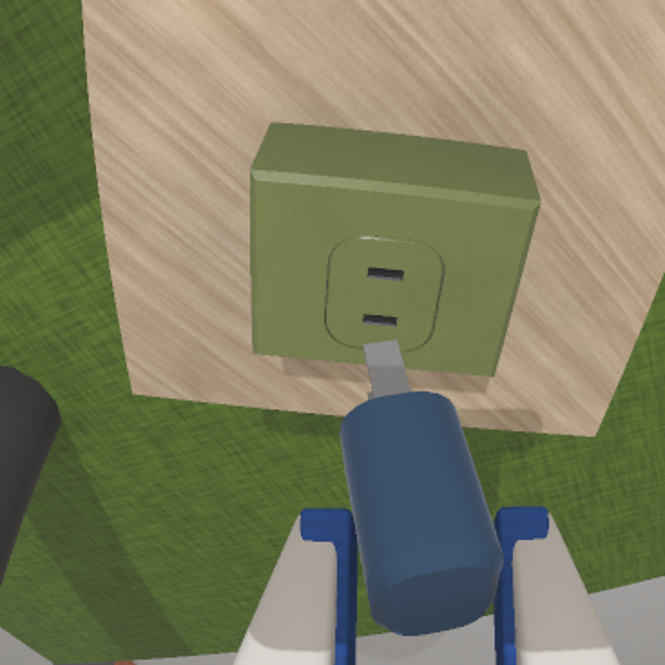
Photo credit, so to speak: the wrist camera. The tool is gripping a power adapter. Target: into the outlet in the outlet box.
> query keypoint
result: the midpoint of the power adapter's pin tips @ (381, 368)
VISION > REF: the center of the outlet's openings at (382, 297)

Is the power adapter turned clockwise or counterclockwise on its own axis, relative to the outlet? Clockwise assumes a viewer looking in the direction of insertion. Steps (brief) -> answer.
Across its tip, its midline runs from (365, 370) to (397, 365)
Matched to the outlet, that would run from (365, 369) to (397, 367)
So it's rolled about 8° counterclockwise
Answer: Counterclockwise
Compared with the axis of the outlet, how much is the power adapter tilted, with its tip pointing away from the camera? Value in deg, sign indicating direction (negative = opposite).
-1
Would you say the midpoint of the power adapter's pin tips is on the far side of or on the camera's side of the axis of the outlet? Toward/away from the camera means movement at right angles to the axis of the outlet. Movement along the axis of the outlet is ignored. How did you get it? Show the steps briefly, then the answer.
Tip at (381, 368), outlet at (382, 297)
Gap along the axis ≈ 23.7 mm
Pushed straight in, it lands at (385, 293)
Its miss has a component of 4.5 px towards the camera
Scale that way ≈ 3.68 px/mm
Offset = 4.5 / 3.68 = 1.2 mm
Answer: Camera's side
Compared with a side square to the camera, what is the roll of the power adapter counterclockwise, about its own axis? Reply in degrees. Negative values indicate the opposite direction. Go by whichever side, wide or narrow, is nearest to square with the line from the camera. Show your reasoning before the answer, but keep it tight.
Across its tip, its midline runs from (365, 370) to (397, 365)
Square to the camera, that would run from (365, 372) to (397, 364)
So it's rolled about 7° clockwise
Answer: -7
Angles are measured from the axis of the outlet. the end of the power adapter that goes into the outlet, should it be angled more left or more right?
right
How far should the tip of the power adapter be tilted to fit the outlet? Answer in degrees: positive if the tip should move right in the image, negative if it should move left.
+12°
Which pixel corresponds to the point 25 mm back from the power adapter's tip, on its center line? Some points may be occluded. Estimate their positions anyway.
(406, 471)
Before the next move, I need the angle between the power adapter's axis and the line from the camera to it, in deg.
45
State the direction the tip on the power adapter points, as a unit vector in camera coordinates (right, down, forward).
[-0.20, -0.67, 0.72]
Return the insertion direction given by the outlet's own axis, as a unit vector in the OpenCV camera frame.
[0.00, -0.66, 0.75]
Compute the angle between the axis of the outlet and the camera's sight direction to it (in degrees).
37
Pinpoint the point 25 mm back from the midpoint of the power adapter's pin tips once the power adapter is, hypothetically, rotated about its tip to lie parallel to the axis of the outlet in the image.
(376, 470)
